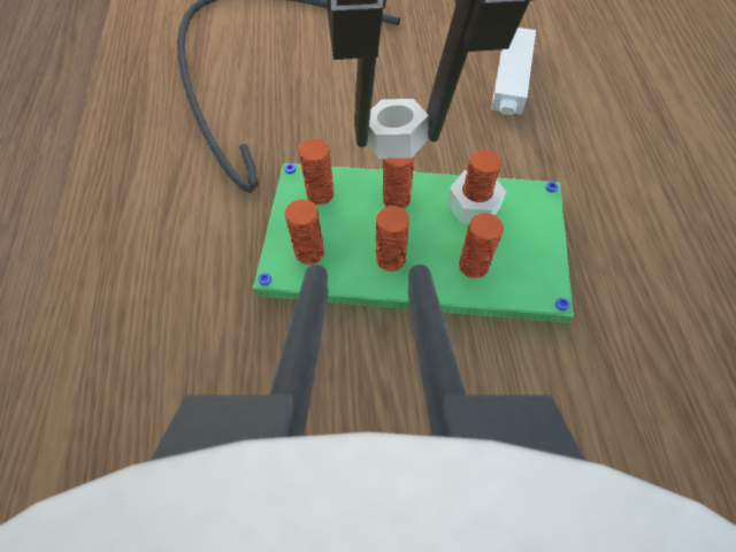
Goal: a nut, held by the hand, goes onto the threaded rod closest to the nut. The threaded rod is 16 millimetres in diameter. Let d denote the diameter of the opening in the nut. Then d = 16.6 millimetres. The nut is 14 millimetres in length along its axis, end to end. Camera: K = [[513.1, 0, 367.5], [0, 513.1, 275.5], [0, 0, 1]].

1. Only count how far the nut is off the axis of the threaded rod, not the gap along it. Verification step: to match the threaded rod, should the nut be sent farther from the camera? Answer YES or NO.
YES

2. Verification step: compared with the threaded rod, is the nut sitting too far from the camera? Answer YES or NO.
NO

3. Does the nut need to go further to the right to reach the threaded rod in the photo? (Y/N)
Y

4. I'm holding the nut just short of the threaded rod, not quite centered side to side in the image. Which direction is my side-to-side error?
Leftward.

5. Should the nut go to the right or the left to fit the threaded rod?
It should go to the right.

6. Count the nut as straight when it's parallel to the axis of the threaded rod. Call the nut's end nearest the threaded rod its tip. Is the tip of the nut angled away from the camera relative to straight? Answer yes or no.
no

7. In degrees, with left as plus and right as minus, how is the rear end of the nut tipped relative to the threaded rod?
+6°

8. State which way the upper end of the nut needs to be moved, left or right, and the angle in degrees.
Right, 6 degrees

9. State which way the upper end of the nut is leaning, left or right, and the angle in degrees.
Left, 6 degrees
